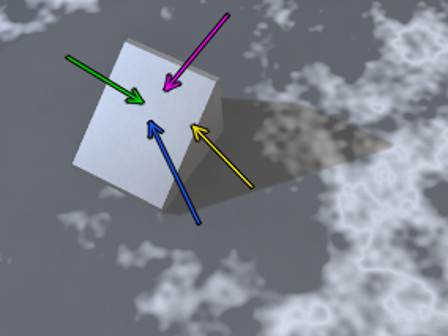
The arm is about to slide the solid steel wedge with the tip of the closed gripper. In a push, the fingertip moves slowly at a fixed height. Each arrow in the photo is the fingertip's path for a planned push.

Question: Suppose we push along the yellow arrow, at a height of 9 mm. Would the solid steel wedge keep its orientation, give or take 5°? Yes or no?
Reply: No
